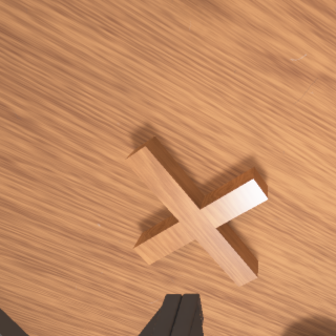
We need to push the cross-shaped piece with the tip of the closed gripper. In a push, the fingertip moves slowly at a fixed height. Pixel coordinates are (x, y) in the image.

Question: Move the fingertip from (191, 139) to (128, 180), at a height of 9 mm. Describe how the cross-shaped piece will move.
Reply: It slides, and turns counterclockwise by about 30° (seen from above).
